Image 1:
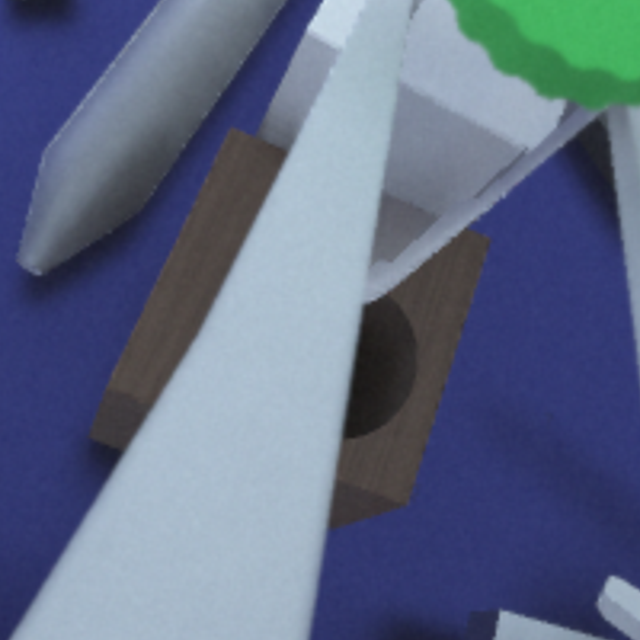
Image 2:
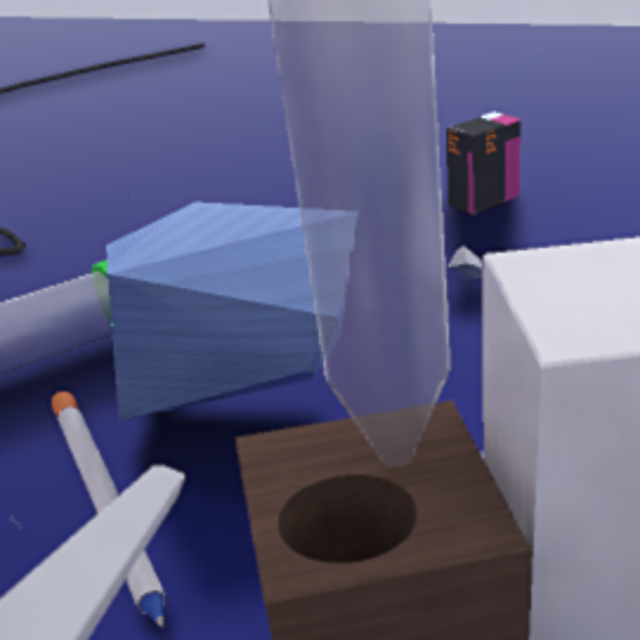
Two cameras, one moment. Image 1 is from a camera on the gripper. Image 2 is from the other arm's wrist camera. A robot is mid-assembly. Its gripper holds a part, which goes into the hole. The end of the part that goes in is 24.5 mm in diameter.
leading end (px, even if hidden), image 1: [319, 262]
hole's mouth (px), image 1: [342, 356]
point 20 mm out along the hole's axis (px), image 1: [369, 334]
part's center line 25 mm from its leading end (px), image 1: [350, 227]
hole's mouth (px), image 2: [347, 516]
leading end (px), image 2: [397, 459]
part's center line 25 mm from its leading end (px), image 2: [386, 354]
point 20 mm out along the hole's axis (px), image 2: [337, 434]
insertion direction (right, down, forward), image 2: [0.04, 0.76, 0.64]
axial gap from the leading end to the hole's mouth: 4.1 mm
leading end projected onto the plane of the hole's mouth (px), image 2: [398, 474]
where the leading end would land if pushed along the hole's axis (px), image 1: [315, 268]
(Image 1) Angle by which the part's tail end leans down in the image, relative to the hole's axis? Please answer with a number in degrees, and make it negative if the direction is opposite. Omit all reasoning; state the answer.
1
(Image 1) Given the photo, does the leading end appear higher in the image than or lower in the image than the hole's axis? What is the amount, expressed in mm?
higher, 15.6 mm
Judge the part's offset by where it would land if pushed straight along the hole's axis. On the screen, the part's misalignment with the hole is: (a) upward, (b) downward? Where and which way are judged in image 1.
(a) upward
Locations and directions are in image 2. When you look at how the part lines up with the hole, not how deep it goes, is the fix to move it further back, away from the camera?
No
